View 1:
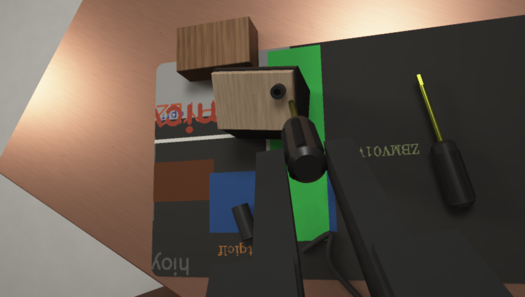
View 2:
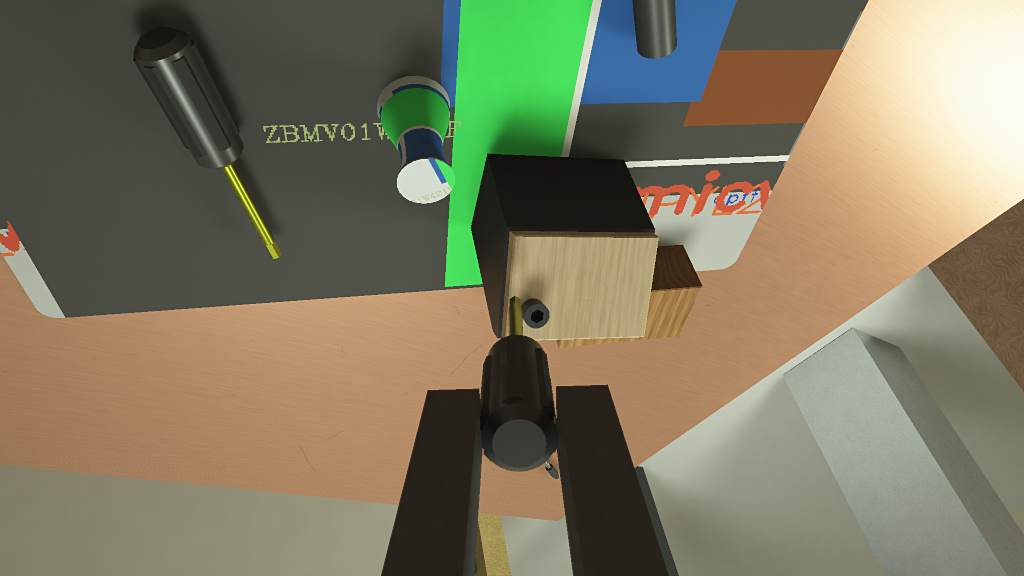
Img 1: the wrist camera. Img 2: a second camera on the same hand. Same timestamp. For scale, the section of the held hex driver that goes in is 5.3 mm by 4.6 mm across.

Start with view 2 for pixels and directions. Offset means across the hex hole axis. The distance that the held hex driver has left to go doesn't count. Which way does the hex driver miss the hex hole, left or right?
left
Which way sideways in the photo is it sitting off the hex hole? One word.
left
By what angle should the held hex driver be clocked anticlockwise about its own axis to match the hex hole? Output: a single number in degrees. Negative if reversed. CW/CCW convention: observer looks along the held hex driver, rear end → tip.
-6
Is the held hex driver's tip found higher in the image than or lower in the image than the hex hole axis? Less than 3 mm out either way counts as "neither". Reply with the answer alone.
Higher
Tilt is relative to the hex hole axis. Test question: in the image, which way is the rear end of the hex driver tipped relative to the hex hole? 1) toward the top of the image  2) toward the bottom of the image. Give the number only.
1
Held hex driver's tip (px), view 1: (291,102)
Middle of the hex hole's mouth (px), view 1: (277,92)
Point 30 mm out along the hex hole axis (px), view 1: (267,102)
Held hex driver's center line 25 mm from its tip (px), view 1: (293,112)
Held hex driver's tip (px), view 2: (514,301)
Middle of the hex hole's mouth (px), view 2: (537,316)
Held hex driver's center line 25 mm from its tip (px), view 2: (515,321)
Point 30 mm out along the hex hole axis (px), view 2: (560,343)
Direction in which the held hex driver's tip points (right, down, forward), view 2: [0.00, -0.29, 0.96]
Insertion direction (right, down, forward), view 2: [-0.26, -0.31, 0.91]
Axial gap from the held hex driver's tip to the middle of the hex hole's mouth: 2 mm
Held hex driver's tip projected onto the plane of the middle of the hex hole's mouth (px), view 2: (513,300)
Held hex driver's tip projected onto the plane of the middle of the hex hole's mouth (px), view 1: (291,102)
